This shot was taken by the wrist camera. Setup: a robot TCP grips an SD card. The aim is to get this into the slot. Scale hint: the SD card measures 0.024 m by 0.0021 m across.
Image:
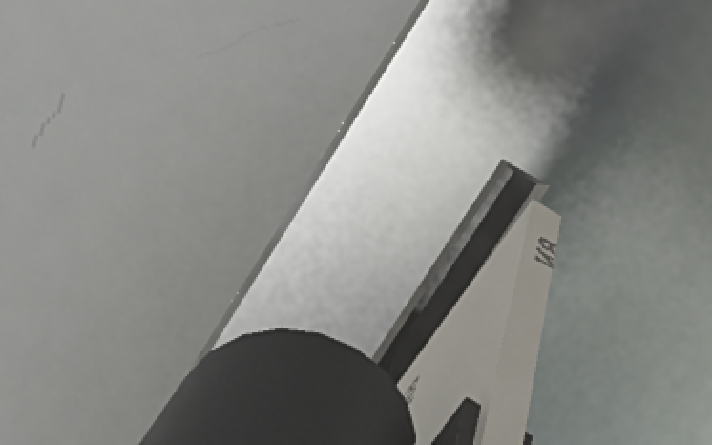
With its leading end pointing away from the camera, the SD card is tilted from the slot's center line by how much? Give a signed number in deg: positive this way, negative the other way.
0.0

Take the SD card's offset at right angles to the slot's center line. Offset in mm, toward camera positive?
5.2 mm

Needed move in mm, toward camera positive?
-5.2 mm

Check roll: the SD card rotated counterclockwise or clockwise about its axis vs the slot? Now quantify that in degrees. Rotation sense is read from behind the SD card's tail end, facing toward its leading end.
Clockwise, 2.4 degrees

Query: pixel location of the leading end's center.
[443, 348]

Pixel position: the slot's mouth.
[433, 311]

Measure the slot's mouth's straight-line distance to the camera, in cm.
12.2 cm

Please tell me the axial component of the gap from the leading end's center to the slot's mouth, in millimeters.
12.4 mm

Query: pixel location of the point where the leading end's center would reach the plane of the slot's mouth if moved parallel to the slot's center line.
[469, 252]
